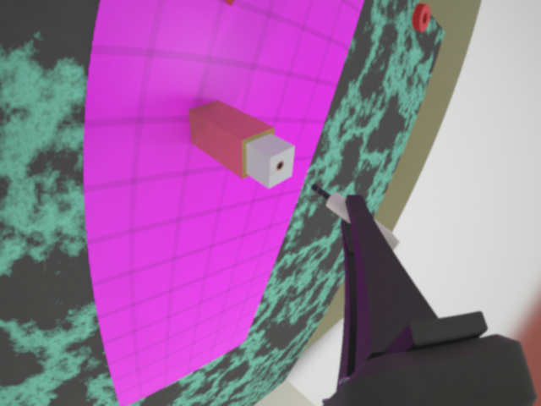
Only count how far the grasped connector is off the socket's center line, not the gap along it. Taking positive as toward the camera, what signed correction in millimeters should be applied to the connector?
+10 mm
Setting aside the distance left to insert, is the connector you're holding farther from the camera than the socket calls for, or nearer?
Farther
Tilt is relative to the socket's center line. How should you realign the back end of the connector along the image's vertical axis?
Tilt it up
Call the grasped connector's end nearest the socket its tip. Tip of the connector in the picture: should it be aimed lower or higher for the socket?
lower
